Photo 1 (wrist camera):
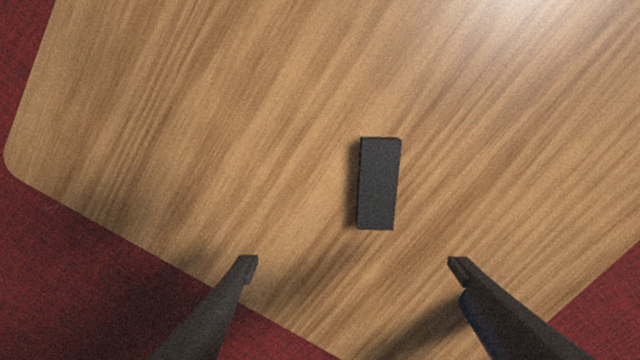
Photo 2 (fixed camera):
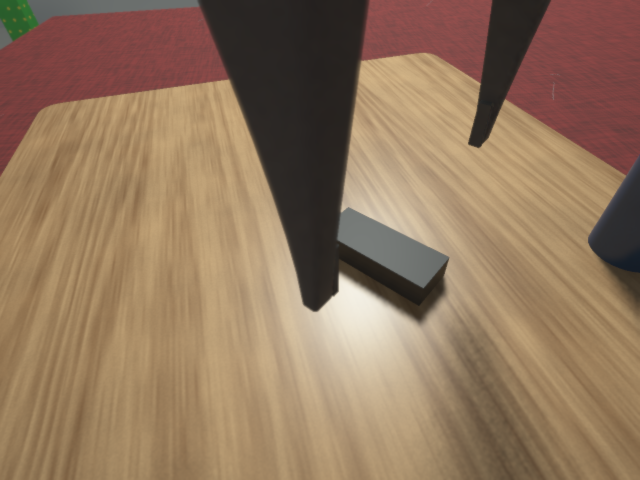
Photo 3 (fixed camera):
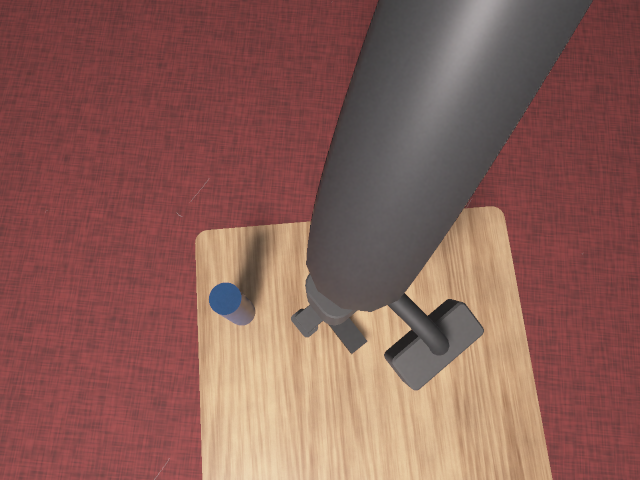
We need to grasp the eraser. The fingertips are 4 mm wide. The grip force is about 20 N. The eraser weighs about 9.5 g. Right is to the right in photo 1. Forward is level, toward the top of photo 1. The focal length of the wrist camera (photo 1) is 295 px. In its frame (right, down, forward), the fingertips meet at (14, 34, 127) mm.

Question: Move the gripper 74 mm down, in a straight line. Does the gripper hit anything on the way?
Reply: Yes.
